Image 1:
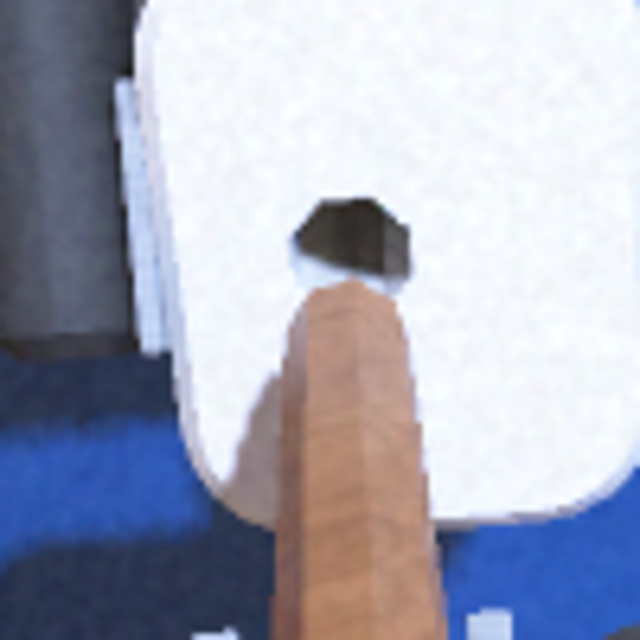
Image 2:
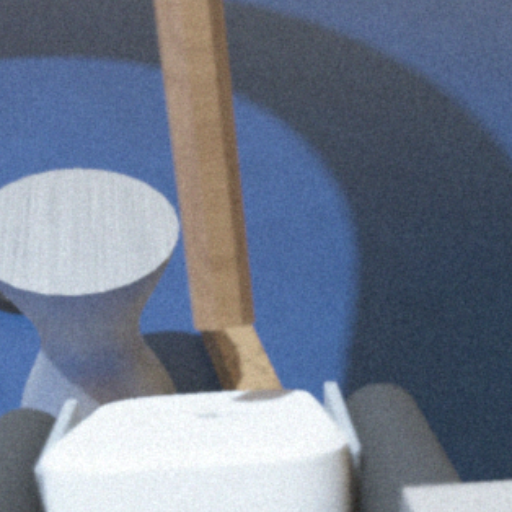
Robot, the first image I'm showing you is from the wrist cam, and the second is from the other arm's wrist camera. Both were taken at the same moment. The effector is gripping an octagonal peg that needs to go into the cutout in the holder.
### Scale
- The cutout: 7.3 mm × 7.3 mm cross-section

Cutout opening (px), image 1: (351, 259)
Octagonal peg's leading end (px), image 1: (347, 340)
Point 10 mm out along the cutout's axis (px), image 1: (347, 312)
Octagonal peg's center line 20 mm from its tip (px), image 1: (352, 441)
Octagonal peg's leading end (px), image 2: (224, 325)
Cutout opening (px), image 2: (229, 412)
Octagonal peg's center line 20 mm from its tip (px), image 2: (204, 145)
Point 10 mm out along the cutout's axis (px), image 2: (223, 327)
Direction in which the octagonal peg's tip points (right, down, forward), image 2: [0.11, 0.96, 0.24]
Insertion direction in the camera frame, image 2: [0.07, 0.98, 0.16]
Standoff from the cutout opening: 10.1 mm
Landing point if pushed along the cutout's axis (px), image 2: (230, 410)
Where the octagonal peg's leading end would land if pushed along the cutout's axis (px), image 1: (351, 284)
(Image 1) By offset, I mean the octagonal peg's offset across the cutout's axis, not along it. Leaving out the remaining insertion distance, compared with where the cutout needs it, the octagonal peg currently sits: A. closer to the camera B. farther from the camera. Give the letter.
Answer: B
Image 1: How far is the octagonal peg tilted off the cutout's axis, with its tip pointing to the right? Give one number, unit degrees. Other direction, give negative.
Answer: -1.6
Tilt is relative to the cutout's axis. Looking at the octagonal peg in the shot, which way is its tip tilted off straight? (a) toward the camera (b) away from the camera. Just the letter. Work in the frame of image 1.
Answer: b
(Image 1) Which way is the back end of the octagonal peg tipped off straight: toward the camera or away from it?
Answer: The back end is tipped toward the camera.
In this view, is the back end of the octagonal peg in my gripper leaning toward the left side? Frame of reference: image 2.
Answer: Yes
